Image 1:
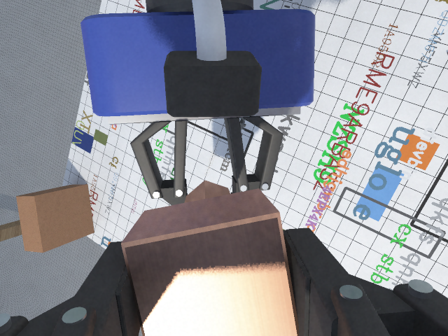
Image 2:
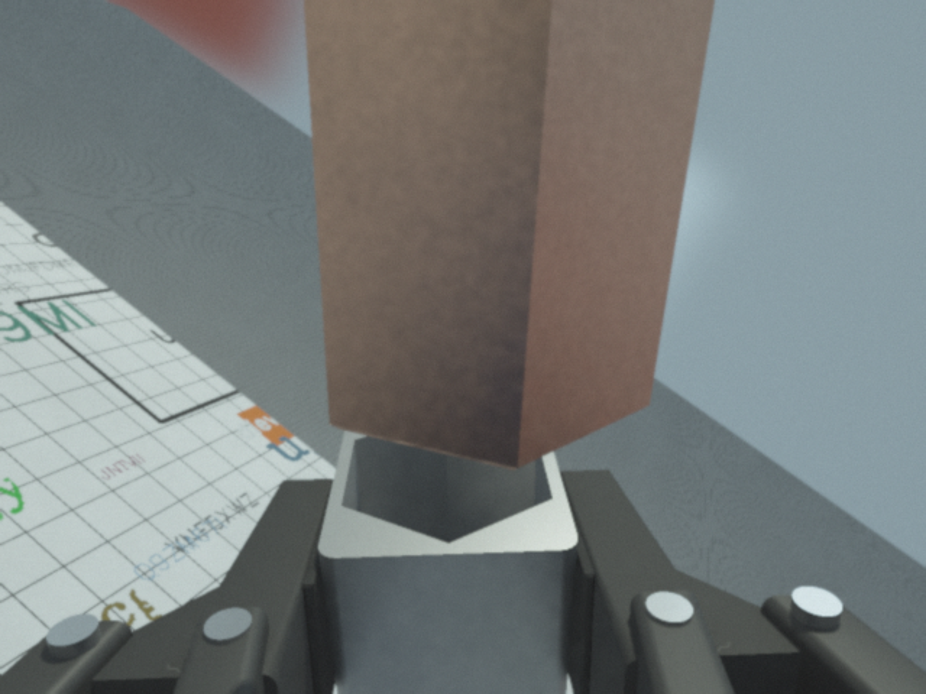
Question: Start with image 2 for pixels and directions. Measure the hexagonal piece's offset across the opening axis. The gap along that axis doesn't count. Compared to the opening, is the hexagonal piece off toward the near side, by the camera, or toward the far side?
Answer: Toward the near side, 27.3 mm.

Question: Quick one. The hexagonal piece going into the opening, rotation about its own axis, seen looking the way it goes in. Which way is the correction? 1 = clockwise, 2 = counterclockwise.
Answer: 1

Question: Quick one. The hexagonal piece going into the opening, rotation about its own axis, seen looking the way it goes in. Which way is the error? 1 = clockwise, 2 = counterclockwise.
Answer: 2

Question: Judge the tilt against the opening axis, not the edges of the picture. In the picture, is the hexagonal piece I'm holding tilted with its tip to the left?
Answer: Yes

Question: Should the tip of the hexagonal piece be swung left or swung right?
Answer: It should be swung right.

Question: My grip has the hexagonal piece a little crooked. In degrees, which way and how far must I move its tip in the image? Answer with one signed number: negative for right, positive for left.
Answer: -2°

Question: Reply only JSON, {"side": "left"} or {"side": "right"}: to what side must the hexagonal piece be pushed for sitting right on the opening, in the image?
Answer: {"side": "left"}
